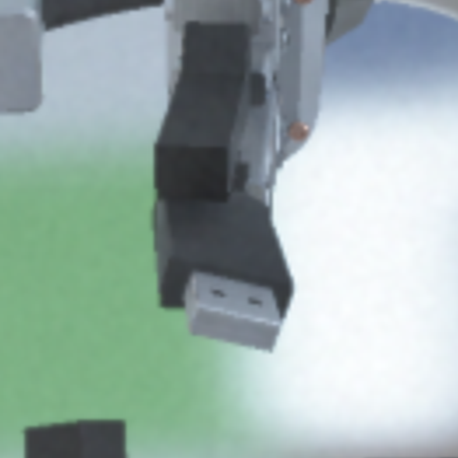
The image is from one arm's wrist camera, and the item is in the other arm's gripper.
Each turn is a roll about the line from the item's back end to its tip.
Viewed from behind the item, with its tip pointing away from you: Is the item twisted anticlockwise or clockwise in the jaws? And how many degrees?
Anticlockwise, 16.5°
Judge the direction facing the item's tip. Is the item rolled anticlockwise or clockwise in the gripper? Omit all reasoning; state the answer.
Clockwise
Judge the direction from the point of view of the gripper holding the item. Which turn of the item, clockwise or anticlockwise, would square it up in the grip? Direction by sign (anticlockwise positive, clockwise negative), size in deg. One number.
-16.5
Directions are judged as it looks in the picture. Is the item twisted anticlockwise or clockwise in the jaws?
Clockwise
